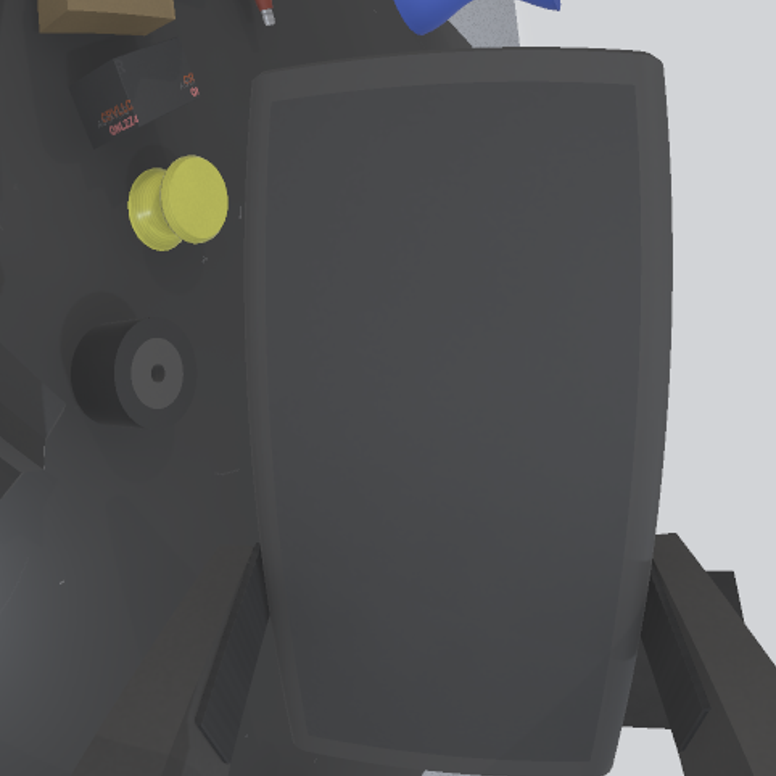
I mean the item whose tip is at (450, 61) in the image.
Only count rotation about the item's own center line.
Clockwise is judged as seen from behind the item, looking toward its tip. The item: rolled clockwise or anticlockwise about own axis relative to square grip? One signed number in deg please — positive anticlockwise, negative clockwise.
8
